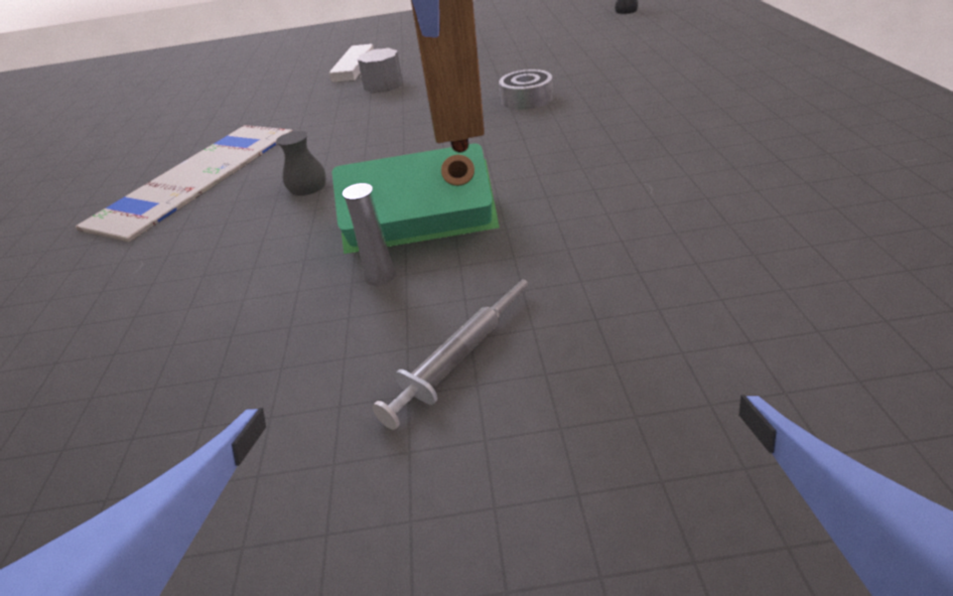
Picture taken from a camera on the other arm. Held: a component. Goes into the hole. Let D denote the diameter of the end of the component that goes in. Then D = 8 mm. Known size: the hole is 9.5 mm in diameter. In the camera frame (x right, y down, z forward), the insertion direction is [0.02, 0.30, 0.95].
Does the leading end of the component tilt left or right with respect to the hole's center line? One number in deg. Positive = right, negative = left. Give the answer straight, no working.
1
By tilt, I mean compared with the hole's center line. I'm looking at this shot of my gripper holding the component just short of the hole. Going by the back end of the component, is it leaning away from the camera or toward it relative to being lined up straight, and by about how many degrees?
Away from the camera, 3°
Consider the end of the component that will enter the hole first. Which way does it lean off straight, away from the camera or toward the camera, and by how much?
Toward the camera, 3°
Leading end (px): [460, 145]
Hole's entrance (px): [457, 169]
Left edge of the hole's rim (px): [447, 170]
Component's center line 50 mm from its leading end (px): [449, 63]
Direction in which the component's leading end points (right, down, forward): [0.05, 0.34, 0.94]
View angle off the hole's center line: 30°
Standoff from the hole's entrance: 19.8 mm
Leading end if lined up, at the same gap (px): [455, 146]
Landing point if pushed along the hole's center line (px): [462, 168]
